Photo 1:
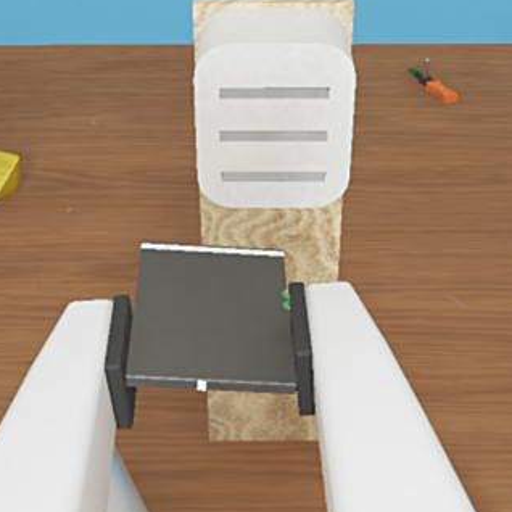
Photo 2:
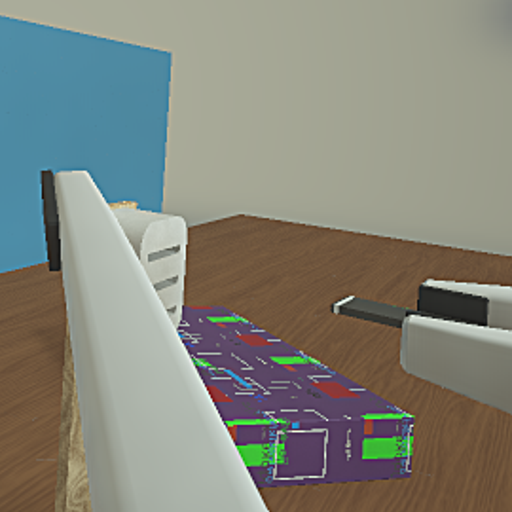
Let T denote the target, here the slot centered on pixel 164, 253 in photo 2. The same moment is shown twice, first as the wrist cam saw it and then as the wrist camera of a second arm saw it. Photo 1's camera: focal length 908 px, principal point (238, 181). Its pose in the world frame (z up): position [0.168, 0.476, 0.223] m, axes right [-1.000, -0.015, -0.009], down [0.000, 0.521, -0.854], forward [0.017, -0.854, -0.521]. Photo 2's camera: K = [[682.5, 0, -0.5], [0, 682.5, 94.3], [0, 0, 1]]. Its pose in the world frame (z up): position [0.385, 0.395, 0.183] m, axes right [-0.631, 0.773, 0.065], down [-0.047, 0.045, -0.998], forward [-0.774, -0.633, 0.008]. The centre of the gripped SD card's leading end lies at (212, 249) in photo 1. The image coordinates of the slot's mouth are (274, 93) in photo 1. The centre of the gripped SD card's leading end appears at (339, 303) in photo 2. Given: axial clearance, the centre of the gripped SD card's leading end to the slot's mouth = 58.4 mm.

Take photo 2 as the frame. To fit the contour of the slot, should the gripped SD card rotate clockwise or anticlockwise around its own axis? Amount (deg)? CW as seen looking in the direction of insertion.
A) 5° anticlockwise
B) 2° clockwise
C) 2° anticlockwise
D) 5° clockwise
A
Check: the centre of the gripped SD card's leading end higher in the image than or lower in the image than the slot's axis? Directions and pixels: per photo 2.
Lower
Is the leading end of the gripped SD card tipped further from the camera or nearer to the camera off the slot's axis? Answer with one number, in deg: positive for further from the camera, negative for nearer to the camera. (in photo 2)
-2
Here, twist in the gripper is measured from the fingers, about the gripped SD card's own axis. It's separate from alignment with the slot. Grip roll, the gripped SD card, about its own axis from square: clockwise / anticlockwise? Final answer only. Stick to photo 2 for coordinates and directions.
Clockwise
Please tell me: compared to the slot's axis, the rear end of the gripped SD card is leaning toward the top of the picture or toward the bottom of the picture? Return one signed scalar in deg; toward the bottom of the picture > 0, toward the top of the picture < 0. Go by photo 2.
0
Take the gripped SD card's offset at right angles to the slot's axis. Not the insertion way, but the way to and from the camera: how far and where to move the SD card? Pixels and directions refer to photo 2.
11.0 mm farther from the camera
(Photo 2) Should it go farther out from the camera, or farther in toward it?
Farther out from the camera, 11.0 mm.
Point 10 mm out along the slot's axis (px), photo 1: (275, 113)
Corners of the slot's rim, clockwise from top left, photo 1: (218, 87), (329, 87), (329, 98), (219, 98)
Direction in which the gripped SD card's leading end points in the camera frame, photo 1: [-0.02, -0.53, 0.85]
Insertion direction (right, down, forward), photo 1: [0.01, -0.52, 0.85]
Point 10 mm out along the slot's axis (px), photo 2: (191, 259)
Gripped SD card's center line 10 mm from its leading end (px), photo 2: (380, 312)
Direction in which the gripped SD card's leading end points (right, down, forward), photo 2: [-0.79, -0.06, 0.61]
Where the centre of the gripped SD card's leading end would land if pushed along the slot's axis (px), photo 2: (148, 261)
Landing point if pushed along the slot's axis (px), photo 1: (222, 97)
